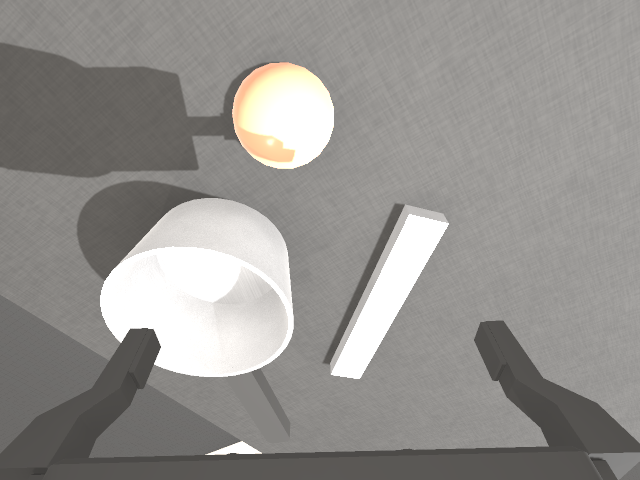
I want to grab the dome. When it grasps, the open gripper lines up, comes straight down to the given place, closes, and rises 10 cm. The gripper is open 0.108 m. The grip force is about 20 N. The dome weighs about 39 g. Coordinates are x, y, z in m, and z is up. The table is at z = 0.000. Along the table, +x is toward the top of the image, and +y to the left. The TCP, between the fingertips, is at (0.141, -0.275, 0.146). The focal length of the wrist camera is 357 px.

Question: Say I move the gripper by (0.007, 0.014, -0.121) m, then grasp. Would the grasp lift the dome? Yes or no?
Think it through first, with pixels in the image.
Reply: Open fingertips: (201, 168) and (380, 165)
Their height above the table: 0.025 m
Way in: clear.
The fingers overlap it by 0.001 m from their tips.
They only catch its edge, so the first finger pushes it aside.
Answer: No

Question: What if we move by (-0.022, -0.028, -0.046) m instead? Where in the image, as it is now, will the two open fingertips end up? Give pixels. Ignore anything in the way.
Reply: (261, 289) and (485, 285)

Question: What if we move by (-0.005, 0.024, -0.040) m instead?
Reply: (136, 271) and (384, 266)

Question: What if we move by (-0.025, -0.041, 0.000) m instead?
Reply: (284, 378) and (567, 372)

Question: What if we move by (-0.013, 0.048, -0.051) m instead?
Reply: (100, 270) and (329, 266)

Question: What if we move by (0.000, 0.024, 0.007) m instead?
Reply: (75, 355) and (411, 348)

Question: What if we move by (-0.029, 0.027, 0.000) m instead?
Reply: (107, 387) and (389, 381)

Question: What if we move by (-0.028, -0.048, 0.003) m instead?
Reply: (302, 389) and (584, 383)
